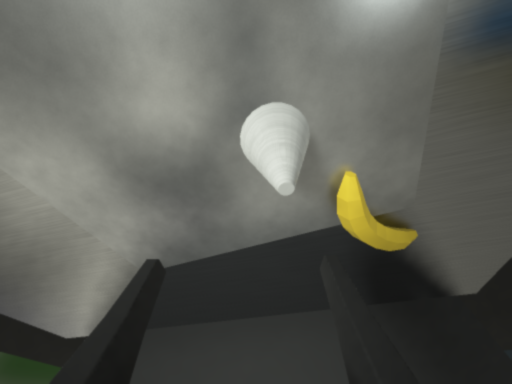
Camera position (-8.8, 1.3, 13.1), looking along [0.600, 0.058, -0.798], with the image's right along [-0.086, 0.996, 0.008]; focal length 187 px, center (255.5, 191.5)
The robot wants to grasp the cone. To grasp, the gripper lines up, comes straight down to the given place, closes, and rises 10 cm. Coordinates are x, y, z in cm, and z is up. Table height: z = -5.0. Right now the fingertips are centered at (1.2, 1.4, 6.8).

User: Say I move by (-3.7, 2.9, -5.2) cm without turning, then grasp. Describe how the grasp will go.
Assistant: It's held firmly, and lifts cleanly.
